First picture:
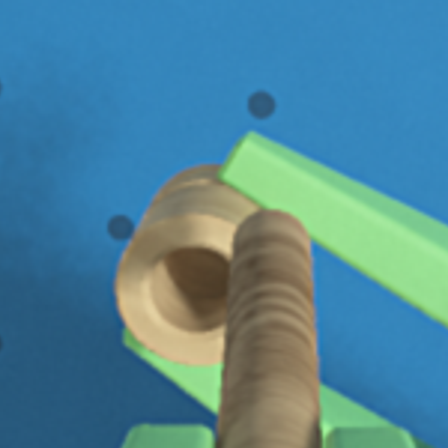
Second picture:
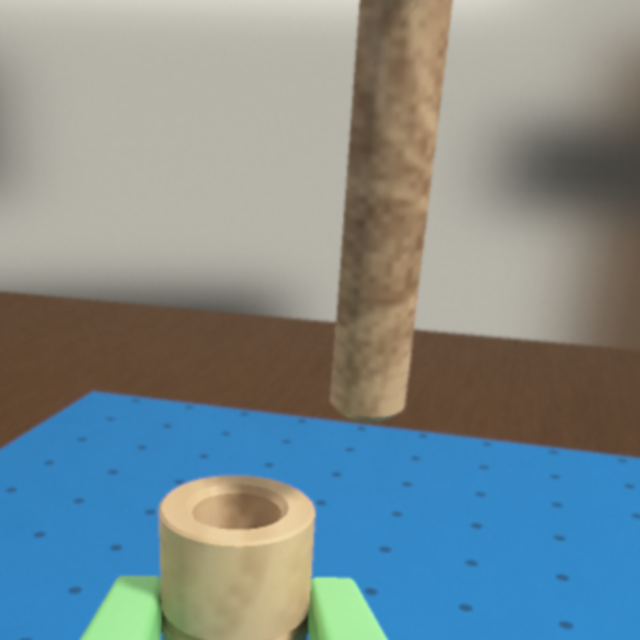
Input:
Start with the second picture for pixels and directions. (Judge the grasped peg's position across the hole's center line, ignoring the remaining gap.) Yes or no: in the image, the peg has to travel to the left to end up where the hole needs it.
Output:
Yes

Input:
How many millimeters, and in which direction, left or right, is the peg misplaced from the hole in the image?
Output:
15 mm, right

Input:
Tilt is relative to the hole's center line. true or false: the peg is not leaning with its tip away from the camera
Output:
false

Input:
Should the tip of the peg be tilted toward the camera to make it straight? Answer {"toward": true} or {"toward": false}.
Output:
{"toward": true}

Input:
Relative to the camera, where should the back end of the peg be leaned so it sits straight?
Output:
Away from the camera

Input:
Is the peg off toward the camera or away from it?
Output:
toward

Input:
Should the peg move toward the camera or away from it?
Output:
away

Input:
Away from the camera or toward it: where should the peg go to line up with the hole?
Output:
Away from it
